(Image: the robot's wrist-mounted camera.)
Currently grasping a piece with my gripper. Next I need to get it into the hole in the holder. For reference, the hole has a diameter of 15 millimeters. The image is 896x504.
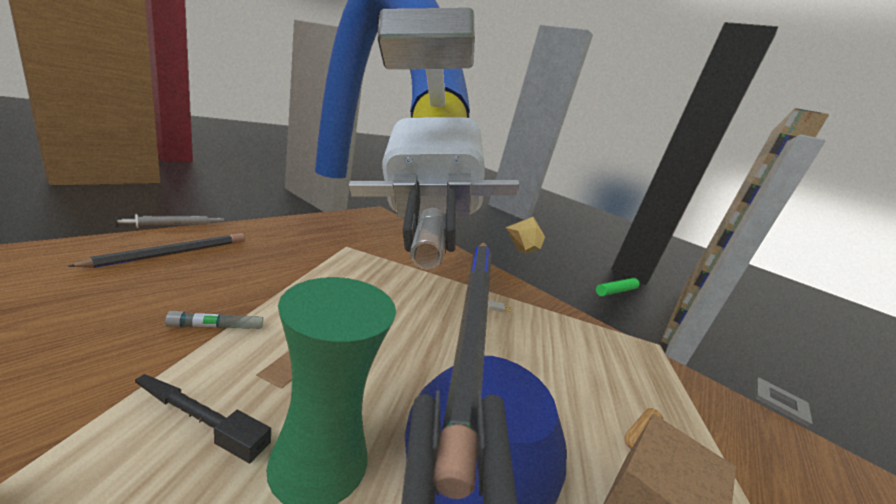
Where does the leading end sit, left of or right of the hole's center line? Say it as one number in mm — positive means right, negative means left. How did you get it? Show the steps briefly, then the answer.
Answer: Leading end at (483, 242), hole at (426, 255)
Gap along the axis ≈ 0.7 mm
Pushed straight in, it lands at (483, 242)
Its miss has a component of 56.7 px right
Scale that way ≈ 1.78 px/mm
Offset = 56.7 / 1.78 = 31.9 mm
Answer: +31.9
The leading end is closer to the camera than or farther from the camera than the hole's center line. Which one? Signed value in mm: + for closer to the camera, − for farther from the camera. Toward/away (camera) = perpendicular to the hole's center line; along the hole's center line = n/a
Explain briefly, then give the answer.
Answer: Leading end at (483, 242), hole at (426, 255)
Gap along the axis ≈ 0.7 mm
Pushed straight in, it lands at (483, 242)
Its miss has a component of 14.1 px closer to the camera
Scale that way ≈ 1.61 px/mm
Offset = 14.1 / 1.61 = 8.8 mm
Answer: +8.8
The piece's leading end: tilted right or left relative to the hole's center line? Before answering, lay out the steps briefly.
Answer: Leading end at (483, 242)
50 mm back along its center line: (477, 289)
If it were straight, that would be at (491, 291)
The difference has a component of 13.5 px left
At about 2.33 px/mm, that's 13.5 / 2.33 = 5.8 mm
Its back end leans asin(5.8 / 50) = 7° that way, so its leading end points right
Answer: right
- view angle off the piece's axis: 24°
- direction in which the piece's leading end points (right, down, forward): [0.13, -0.43, 0.89]
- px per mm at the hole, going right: 1.8
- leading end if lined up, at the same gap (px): (426, 256)
